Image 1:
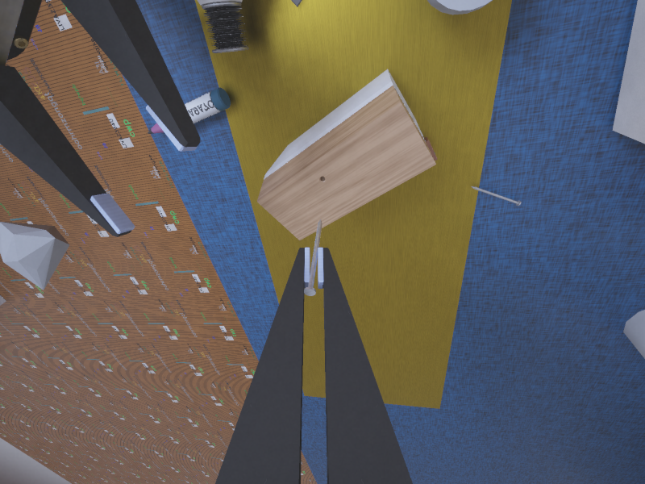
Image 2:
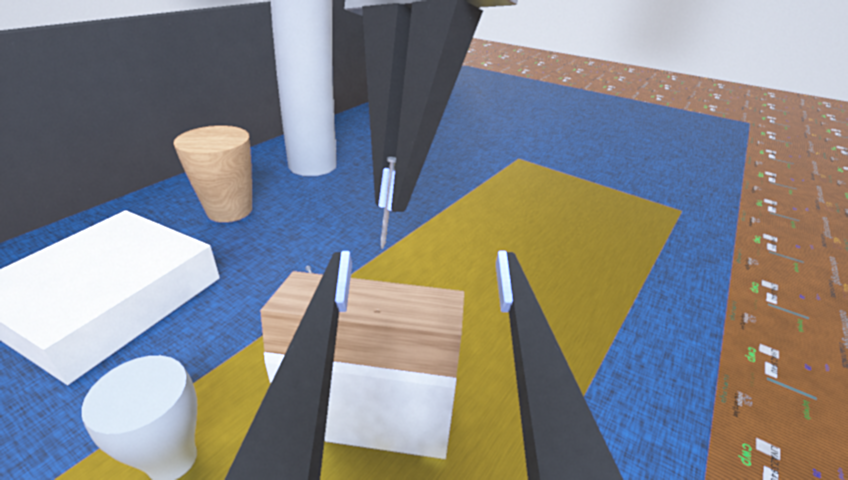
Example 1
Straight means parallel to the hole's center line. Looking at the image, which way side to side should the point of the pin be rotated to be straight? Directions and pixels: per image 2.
Right
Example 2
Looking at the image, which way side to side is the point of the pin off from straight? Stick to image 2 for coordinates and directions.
Left
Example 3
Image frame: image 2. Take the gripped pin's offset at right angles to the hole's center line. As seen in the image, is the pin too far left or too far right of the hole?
Too far right
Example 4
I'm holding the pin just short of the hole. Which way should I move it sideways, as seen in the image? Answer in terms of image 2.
Left.
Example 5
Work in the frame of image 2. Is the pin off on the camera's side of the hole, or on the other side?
the other side
